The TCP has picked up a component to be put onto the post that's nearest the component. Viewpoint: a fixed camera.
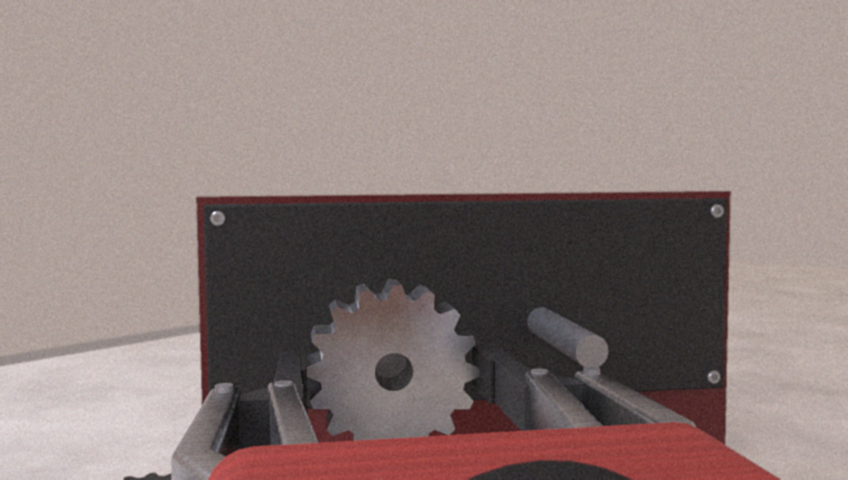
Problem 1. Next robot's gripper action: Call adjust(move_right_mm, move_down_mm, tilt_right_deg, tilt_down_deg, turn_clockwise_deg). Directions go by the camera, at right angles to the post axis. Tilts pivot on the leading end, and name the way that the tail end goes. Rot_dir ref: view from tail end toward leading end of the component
adjust(0.2, 0.0, 0, 0, 0)
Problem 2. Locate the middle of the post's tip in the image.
(388, 360)
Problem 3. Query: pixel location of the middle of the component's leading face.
(388, 361)
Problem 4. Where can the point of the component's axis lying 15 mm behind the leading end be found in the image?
(394, 371)
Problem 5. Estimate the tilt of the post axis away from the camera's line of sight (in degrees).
14°
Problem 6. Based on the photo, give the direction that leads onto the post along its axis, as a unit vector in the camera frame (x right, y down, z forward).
[-0.16, -0.07, 0.98]
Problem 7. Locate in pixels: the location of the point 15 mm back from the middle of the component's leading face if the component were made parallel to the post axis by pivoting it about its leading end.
(394, 371)
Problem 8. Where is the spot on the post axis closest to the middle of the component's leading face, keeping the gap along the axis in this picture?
(389, 361)
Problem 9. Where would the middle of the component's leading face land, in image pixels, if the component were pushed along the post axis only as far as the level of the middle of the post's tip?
(388, 360)
